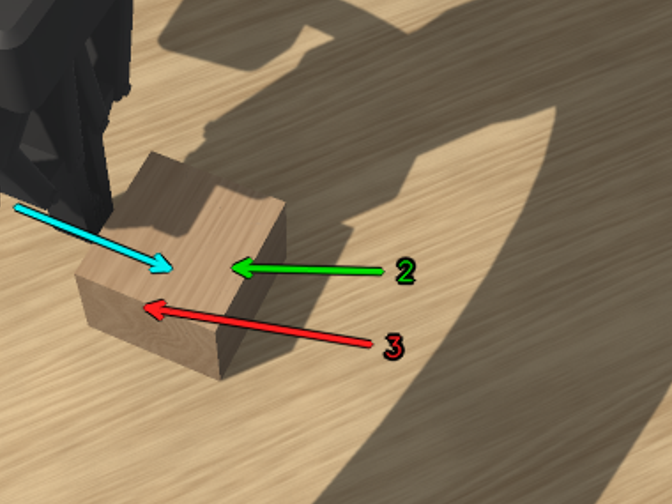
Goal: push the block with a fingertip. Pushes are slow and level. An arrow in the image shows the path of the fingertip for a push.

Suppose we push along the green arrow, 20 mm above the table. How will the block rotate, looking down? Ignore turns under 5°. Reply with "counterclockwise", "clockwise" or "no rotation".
no rotation
